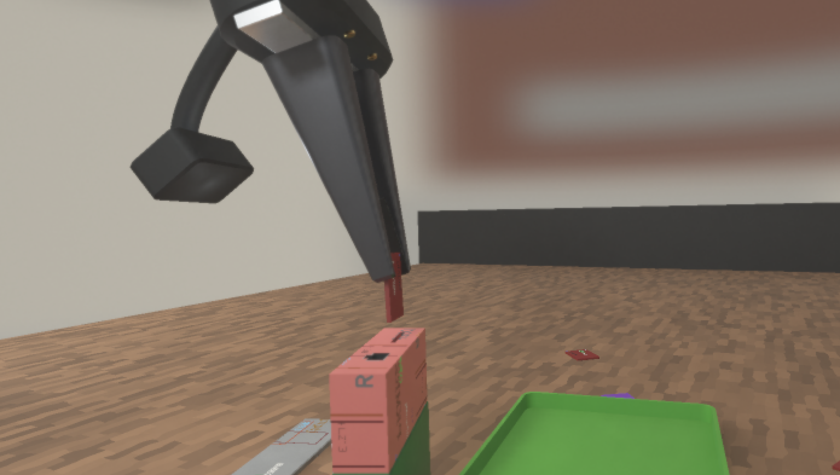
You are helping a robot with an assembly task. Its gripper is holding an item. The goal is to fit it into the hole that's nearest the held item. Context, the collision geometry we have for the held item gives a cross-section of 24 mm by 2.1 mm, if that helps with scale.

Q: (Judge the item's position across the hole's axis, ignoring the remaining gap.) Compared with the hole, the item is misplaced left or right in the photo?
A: Left
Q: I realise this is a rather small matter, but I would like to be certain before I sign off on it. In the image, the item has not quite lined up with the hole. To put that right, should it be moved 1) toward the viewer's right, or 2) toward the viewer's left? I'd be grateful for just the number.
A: 1
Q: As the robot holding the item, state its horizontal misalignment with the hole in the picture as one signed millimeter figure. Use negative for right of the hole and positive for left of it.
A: +1.0 mm
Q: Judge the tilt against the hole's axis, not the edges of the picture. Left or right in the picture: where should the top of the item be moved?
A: Right
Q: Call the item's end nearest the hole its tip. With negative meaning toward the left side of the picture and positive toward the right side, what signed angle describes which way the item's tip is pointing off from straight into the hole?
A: +2°
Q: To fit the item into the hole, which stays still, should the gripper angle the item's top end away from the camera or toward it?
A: Angle the top end 3 degrees toward the camera.
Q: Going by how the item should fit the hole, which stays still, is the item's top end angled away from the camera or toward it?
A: The top end is angled 3 degrees away from the camera.
